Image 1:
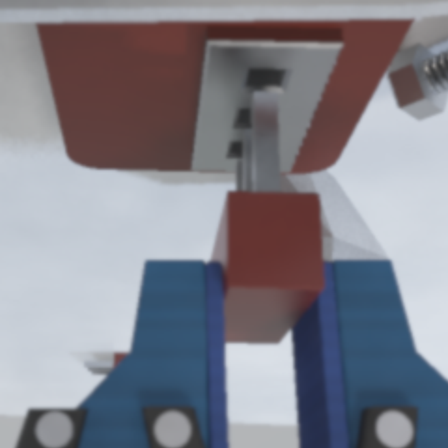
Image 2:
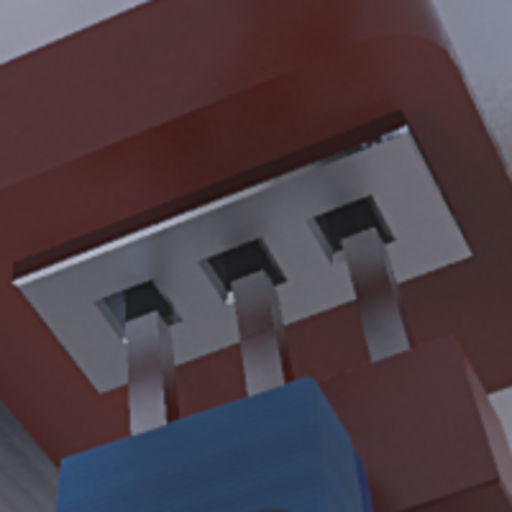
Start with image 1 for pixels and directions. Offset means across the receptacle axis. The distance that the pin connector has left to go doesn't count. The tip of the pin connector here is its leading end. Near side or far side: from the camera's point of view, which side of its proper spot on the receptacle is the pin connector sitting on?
Far side

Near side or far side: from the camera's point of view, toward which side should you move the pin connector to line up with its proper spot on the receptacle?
Near side

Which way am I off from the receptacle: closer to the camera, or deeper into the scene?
Deeper into the scene.
